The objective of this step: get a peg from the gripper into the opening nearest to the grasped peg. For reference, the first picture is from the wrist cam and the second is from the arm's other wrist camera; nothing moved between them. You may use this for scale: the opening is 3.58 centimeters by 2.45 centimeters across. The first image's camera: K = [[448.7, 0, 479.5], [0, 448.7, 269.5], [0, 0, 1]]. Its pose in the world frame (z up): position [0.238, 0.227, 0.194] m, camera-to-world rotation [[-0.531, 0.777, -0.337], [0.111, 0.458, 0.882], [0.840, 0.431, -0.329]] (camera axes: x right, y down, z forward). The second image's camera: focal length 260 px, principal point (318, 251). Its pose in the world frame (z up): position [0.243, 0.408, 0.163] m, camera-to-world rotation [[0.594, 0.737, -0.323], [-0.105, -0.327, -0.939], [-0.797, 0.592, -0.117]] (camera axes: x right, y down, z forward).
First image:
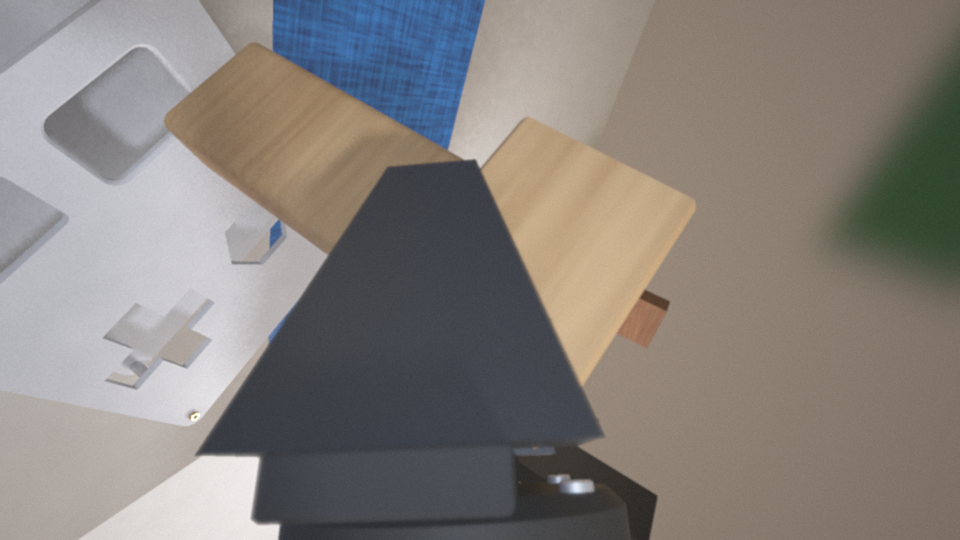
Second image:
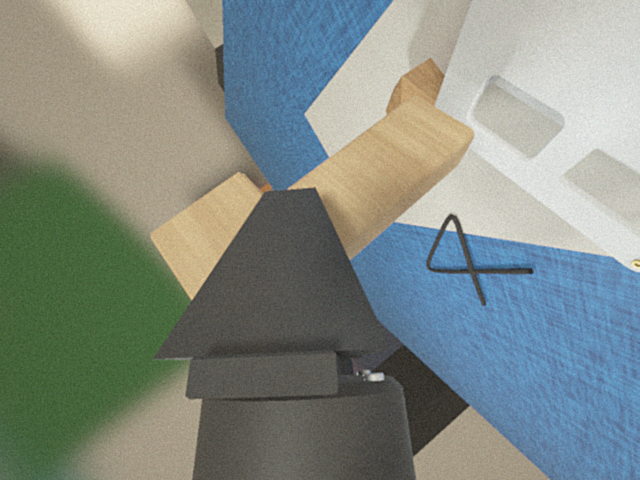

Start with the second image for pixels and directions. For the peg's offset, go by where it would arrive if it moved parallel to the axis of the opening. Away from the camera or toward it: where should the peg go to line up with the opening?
Toward it

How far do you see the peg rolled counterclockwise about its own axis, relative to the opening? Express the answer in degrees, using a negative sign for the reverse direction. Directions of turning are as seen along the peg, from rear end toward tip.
2

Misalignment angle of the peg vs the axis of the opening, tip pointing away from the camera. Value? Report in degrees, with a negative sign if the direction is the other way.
5
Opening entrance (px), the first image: (131, 117)
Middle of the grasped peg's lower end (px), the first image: (234, 108)
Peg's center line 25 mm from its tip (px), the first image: (295, 147)
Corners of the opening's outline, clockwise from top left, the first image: (35, 128), (145, 40), (204, 108), (117, 188)
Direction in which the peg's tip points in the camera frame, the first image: [-0.80, -0.52, 0.30]
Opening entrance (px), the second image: (509, 119)
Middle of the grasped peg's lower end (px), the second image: (433, 133)
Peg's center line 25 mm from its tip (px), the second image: (395, 164)
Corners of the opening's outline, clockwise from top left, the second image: (490, 72), (567, 120), (526, 163), (465, 119)
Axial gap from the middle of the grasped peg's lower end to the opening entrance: 27.9 mm
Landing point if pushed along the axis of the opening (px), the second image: (478, 100)
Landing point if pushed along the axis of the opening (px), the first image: (173, 79)

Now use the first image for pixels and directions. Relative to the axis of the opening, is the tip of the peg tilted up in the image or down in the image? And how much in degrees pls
6 degrees up
